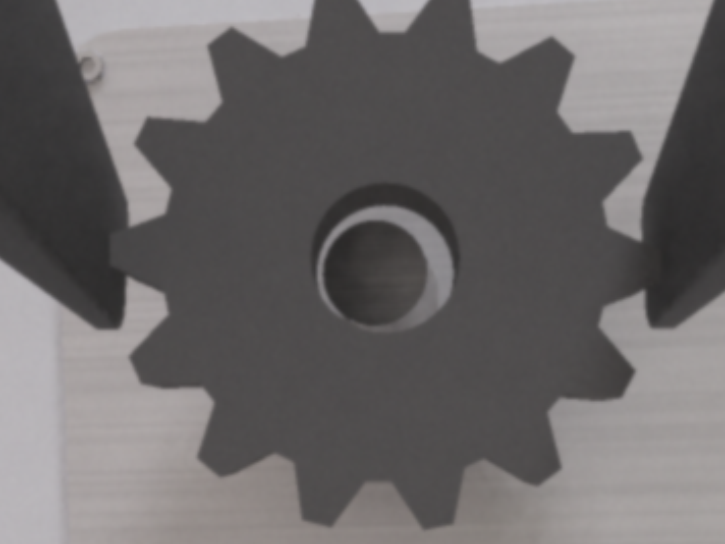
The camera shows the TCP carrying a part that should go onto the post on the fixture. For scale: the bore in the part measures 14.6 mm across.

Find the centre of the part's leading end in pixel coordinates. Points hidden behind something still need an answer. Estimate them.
(385, 274)
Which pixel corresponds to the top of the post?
(374, 272)
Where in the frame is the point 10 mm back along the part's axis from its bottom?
(385, 261)
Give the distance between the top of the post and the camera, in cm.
14.4 cm
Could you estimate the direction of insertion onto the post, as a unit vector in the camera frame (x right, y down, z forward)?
[0.10, -0.03, 0.99]
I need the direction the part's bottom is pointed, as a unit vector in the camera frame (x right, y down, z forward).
[0.00, -0.03, 1.00]
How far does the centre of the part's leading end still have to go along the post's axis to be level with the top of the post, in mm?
Can't tell exactly when looking along the axis: roughly 0 to 10 mm. A side view would help.
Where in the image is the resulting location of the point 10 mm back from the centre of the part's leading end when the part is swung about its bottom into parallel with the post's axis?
(375, 261)
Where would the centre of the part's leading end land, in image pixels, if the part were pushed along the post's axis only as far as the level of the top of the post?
(387, 277)
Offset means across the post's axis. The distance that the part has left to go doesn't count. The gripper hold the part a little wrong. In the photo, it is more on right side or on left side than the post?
Right side
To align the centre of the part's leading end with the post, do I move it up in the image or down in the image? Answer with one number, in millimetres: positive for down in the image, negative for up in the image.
-1
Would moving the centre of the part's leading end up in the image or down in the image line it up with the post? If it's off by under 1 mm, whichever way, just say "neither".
neither
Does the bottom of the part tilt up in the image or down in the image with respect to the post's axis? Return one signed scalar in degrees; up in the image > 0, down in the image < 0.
0
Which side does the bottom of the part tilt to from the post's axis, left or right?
Left
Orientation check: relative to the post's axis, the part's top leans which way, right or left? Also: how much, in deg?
Right, 6°
